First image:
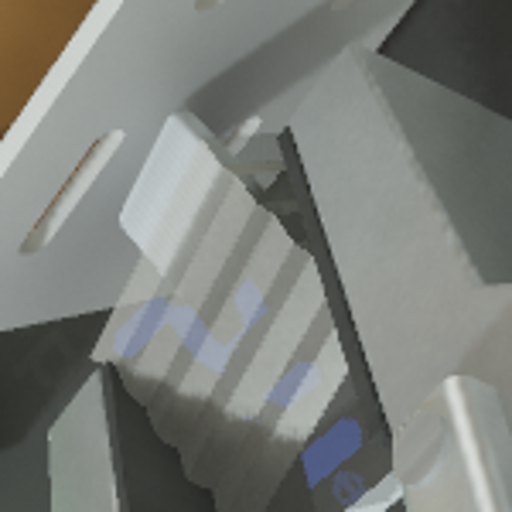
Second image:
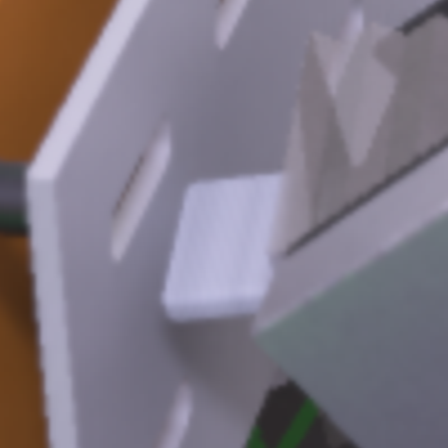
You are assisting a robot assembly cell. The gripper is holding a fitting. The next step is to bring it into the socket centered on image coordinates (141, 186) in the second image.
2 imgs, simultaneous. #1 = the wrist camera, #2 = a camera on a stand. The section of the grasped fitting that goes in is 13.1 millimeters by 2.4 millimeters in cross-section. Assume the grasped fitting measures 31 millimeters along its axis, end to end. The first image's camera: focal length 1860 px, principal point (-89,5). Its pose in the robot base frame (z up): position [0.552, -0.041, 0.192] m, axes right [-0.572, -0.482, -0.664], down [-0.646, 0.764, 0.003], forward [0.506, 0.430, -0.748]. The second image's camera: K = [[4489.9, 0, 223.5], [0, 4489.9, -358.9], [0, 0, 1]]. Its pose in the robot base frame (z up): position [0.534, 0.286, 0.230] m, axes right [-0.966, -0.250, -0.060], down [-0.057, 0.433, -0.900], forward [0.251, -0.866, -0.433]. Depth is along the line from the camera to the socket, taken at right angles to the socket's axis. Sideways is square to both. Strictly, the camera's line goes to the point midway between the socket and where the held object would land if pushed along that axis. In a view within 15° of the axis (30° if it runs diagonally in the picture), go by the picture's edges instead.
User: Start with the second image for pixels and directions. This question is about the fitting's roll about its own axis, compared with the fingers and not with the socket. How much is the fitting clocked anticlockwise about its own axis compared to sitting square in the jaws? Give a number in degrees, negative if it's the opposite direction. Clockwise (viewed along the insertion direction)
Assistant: +9
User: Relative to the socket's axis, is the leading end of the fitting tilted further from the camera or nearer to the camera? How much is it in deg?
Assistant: 2° further
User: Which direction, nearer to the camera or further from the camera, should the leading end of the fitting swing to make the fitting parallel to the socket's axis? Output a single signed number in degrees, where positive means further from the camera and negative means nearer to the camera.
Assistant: -2
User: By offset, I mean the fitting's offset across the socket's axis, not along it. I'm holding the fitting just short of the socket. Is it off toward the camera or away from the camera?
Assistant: It's off away from the camera.
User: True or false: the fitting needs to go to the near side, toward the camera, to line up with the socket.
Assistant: True
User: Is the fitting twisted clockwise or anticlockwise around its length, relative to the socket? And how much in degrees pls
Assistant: 8° anticlockwise
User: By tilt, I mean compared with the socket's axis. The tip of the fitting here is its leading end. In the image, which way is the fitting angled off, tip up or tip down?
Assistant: Tip down
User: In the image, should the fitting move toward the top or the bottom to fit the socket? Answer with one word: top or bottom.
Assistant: top
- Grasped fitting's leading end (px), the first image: (153,166)
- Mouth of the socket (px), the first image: (70,193)
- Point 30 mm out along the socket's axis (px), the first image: (304,458)
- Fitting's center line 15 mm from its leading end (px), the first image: (254,279)
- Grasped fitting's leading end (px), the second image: (180,252)
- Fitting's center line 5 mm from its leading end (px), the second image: (247,244)
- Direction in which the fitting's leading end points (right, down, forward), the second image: [-0.96, 0.14, 0.25]
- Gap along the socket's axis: 1 mm
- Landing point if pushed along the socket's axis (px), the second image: (162,250)
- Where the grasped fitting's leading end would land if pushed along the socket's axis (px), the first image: (144,156)
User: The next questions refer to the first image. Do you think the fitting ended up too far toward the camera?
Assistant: No
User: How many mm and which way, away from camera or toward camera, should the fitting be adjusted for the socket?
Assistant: 5 mm toward the camera.
